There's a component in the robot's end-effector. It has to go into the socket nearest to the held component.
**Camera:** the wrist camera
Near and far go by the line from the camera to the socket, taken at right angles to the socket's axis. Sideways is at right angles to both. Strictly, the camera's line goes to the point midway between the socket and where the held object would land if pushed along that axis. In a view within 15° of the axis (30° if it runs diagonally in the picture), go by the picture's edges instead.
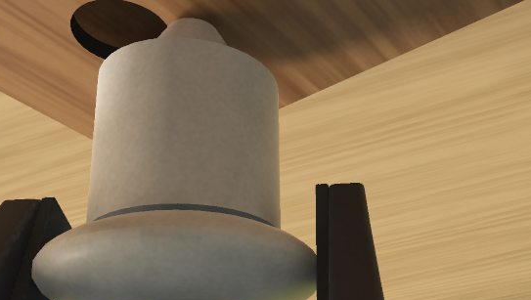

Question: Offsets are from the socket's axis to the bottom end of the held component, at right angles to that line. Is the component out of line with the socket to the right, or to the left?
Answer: right

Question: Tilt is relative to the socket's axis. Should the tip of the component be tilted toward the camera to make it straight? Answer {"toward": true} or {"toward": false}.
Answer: {"toward": false}

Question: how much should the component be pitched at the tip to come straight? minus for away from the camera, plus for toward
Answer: -6°
